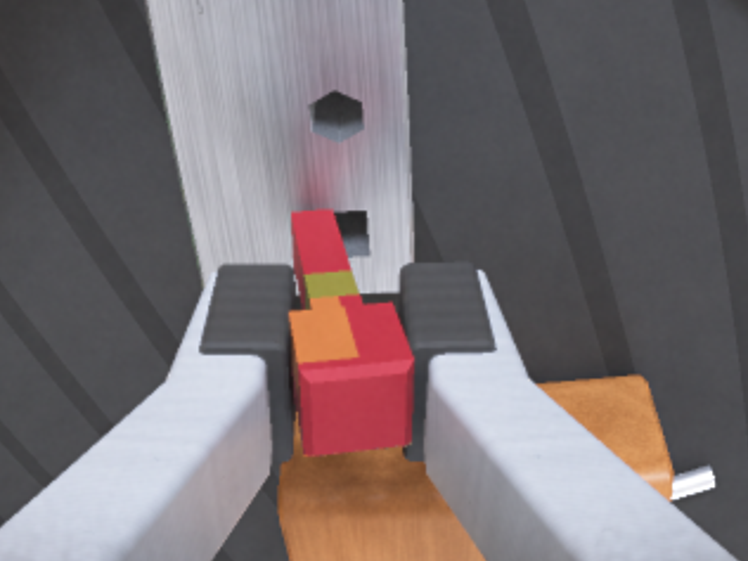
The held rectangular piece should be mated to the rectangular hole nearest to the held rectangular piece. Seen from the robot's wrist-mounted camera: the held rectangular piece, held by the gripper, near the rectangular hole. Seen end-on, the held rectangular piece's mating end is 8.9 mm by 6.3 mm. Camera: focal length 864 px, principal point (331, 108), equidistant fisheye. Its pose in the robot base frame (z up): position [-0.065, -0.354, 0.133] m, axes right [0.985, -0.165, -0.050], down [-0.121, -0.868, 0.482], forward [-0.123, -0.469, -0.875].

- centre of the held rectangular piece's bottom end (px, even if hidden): (312, 235)
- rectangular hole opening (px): (347, 234)
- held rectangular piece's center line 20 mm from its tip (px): (329, 301)
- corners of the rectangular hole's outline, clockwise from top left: (324, 212), (366, 210), (370, 256), (329, 258)
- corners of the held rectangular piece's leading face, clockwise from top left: (293, 213), (328, 210), (330, 256), (295, 259)
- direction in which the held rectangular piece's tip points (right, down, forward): [-0.13, -0.31, 0.94]
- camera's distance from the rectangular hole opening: 13.5 cm
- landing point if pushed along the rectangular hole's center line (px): (312, 229)
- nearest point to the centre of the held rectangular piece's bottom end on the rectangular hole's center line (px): (347, 240)
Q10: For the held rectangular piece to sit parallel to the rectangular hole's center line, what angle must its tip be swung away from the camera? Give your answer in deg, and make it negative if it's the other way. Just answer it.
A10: -11
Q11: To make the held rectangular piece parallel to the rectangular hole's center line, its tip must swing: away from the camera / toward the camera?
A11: toward
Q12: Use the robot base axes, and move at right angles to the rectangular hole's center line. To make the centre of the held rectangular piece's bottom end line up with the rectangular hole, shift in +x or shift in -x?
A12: +x
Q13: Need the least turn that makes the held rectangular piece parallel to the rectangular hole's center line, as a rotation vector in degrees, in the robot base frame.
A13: [8, -12, 0]
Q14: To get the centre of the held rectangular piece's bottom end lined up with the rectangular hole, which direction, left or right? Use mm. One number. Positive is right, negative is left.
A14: 5.5
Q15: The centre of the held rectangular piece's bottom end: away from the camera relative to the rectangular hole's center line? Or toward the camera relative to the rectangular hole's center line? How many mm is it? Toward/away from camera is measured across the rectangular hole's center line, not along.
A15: 0.4 mm toward
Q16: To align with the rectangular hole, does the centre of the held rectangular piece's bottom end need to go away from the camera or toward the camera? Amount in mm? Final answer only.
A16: 0.4 mm away
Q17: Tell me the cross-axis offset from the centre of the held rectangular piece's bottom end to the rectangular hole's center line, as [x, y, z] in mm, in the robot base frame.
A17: [5.3, -1.7, 0.0]
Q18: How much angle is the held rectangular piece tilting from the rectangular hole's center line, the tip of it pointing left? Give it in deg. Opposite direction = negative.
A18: 10
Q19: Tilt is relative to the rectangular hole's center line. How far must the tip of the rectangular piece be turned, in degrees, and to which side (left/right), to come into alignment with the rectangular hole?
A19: 10 degrees, right
